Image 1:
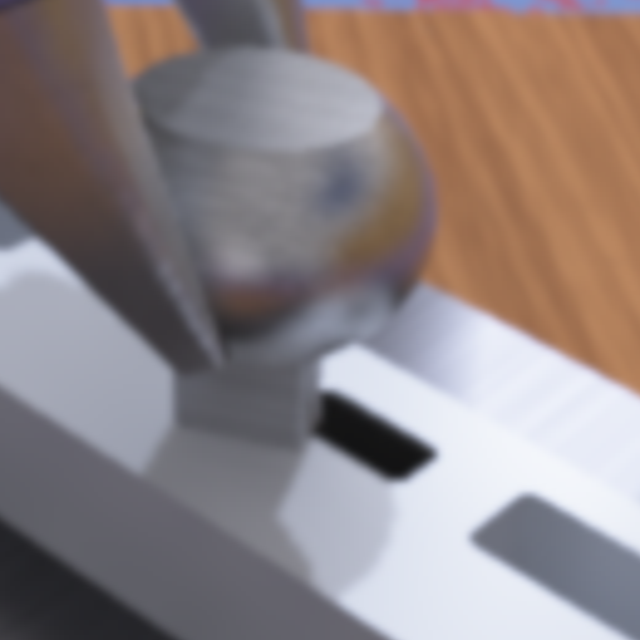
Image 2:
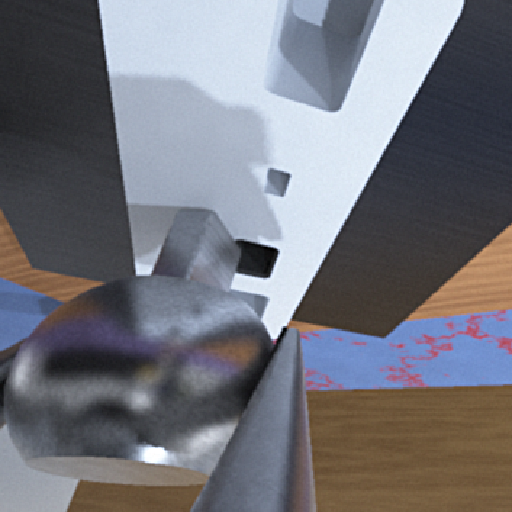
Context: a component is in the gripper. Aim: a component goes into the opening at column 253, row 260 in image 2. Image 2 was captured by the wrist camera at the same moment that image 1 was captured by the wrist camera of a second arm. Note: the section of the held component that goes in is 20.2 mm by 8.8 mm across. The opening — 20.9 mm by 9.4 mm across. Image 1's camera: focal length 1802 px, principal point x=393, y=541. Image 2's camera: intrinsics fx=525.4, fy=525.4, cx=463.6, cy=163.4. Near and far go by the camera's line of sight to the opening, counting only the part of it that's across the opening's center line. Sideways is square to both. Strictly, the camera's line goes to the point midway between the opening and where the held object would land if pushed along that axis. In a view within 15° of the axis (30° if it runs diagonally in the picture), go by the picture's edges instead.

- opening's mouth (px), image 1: x=361, y=434
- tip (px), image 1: x=245, y=422
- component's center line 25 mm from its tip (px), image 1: x=250, y=273
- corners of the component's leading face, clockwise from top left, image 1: x=191, y=394, x=316, y=420, x=300, y=452, x=173, y=425
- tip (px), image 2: x=211, y=231
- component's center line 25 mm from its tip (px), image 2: x=175, y=332
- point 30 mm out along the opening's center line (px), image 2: x=215, y=377
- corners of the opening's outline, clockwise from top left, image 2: x=238, y=240, x=276, y=249, x=266, y=278, x=231, y=270
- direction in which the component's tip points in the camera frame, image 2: [0.01, -0.78, 0.62]
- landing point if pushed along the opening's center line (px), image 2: x=212, y=229
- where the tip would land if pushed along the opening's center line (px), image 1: x=245, y=426
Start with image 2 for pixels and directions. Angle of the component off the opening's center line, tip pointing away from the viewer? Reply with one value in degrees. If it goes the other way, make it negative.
3
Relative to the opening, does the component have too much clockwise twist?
No.
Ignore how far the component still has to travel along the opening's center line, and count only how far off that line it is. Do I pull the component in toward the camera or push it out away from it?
Push it out away from the camera, 12.5 mm.
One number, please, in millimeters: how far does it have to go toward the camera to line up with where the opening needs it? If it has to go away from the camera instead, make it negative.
-12.5 mm
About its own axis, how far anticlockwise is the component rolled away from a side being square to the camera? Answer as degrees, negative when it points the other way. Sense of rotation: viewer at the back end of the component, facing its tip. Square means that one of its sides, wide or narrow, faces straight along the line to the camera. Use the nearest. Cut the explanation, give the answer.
29
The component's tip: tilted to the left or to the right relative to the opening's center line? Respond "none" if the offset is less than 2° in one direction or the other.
none
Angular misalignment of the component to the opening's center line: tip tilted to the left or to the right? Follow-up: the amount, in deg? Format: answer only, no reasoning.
1° left
